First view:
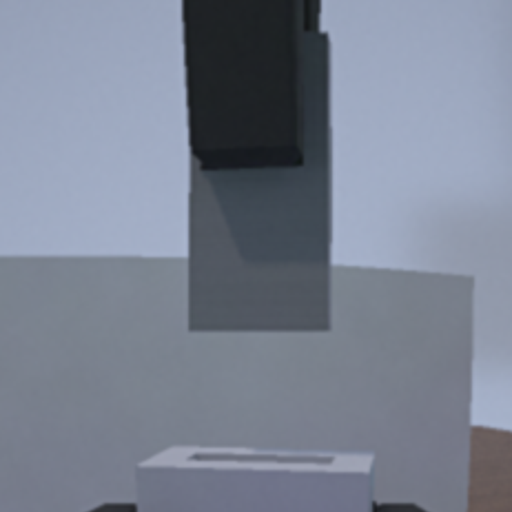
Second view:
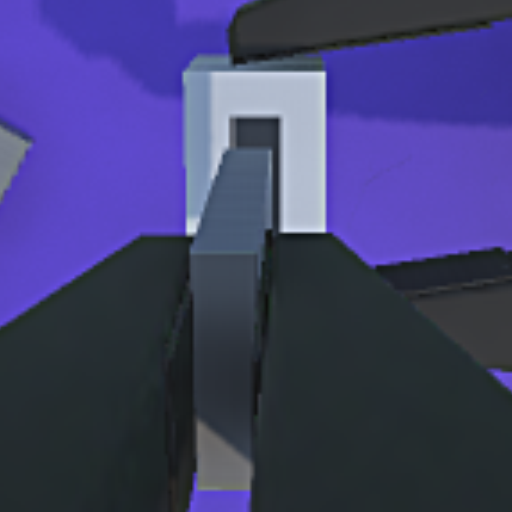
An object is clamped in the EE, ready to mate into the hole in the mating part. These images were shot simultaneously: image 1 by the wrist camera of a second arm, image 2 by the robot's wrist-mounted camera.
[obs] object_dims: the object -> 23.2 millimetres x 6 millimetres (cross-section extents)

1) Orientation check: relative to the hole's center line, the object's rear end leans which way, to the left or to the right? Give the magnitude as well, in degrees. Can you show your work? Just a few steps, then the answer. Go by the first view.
Tip at x=260, y=331
20 mm back along its center line: x=260, y=212
If it were straight, that would be at x=260, y=212
The difference has a component of 0.0 px to the left
At about 6.01 px/mm, that's 0.0 / 6.01 = 0.0 mm
Its rear end leans asin(0.0 / 20) = 0° that way
=> 0 degrees
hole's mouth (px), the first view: x=260, y=458
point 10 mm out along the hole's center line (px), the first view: x=260, y=399
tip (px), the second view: x=249, y=235
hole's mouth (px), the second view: x=255, y=199
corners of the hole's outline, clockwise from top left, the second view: x=228, y=116, x=280, y=115, x=281, y=279, x=231, y=279
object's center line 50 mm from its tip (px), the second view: x=226, y=372
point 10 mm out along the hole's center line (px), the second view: x=252, y=214
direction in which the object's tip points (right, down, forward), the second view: [0.00, -0.20, 0.98]
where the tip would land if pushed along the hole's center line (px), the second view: x=255, y=199
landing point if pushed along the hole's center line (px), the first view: x=260, y=458

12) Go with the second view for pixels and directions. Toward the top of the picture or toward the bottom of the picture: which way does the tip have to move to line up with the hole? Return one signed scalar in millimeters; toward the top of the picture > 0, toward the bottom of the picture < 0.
0.0

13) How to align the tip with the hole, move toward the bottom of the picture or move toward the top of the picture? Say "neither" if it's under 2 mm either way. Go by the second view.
neither
